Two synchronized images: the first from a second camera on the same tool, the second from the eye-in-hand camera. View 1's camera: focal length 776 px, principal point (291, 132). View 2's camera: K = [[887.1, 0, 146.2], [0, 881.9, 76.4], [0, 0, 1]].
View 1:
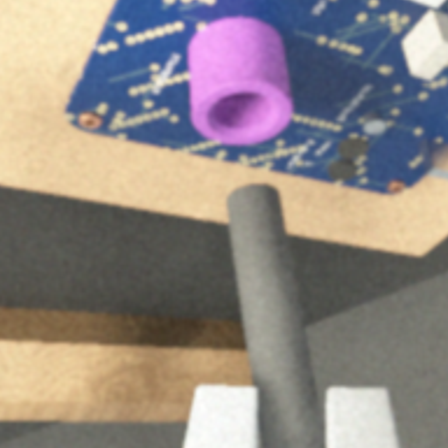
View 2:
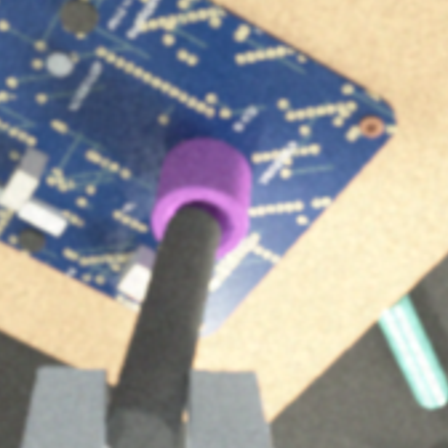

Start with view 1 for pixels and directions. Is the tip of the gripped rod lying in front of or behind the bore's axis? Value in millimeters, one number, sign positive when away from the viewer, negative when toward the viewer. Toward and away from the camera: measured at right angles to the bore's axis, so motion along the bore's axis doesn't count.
+8.6

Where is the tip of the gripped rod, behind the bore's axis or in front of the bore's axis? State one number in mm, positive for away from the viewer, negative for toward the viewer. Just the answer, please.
+8.6

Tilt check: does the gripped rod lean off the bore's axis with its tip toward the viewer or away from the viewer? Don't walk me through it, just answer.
toward

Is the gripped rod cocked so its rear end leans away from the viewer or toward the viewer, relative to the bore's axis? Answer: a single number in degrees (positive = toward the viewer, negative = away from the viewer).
-7

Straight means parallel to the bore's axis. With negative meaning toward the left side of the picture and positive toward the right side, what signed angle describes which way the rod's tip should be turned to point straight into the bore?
+3°

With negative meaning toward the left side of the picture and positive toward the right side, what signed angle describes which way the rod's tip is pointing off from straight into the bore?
-3°

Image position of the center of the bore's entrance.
(243, 115)

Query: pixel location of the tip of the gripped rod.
(252, 194)

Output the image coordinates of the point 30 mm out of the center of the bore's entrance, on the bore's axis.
(259, 260)

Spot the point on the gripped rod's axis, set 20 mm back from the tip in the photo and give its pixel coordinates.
(269, 298)

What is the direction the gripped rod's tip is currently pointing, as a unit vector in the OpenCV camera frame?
[-0.17, -0.85, 0.50]

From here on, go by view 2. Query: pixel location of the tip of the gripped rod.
(192, 230)

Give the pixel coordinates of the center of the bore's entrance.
(198, 225)

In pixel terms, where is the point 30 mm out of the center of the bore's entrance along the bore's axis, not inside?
(182, 343)

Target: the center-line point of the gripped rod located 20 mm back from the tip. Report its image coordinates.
(174, 301)

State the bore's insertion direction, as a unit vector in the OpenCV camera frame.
[0.14, -0.50, 0.85]

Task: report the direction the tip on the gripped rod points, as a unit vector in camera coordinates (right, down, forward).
[0.19, -0.39, 0.90]

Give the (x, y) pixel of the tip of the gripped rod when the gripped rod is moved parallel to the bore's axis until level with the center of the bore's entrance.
(198, 190)

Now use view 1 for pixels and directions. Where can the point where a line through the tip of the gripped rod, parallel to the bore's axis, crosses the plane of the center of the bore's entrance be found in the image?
(246, 143)

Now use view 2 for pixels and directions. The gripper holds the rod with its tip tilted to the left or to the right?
The tip is tilted to the right.
